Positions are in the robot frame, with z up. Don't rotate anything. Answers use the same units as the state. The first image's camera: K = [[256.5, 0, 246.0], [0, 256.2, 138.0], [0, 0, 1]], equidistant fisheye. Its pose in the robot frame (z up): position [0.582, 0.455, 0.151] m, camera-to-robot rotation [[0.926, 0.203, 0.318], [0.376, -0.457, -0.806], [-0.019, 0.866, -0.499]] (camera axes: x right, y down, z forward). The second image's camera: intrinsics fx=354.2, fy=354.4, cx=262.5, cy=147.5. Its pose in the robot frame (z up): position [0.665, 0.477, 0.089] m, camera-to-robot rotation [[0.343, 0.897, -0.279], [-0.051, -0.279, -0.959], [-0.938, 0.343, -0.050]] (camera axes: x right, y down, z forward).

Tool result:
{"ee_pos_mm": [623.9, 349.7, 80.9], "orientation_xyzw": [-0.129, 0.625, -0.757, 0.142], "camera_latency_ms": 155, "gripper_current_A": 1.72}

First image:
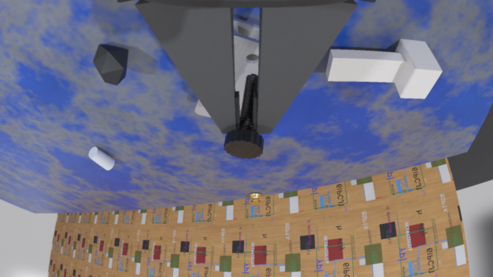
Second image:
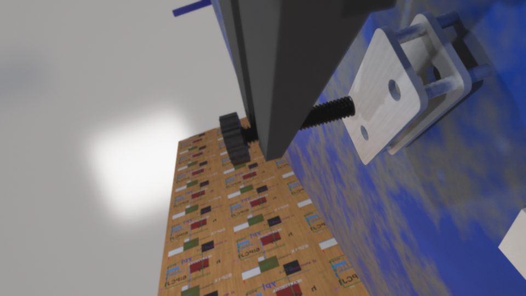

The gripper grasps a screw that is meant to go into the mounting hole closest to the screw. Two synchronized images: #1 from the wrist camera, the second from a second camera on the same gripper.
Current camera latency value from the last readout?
155 ms
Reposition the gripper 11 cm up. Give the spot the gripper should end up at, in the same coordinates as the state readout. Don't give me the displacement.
[623.9, 349.7, 190.9]
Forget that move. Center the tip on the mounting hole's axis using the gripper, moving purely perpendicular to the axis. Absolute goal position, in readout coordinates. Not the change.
[623.8, 349.1, 80.9]
